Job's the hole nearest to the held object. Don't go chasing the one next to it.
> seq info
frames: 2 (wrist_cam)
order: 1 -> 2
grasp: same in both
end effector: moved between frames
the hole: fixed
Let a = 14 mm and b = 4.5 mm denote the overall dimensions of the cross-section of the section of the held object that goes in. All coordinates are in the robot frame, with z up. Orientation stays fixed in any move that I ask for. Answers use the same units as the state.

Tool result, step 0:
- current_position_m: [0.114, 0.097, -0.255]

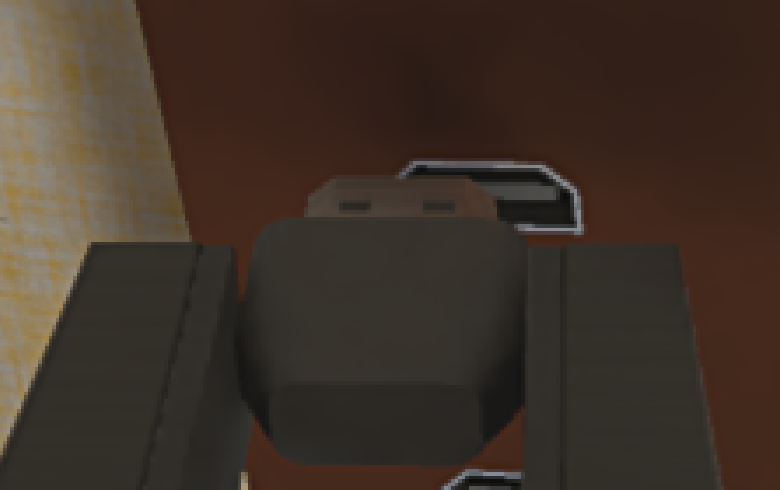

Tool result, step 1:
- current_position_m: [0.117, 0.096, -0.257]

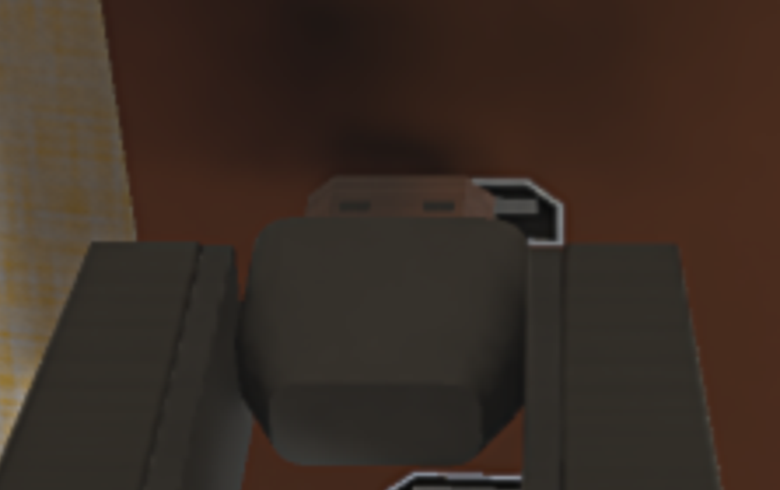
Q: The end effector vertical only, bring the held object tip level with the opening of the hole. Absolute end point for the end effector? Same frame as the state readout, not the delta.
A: [0.117, 0.096, -0.260]
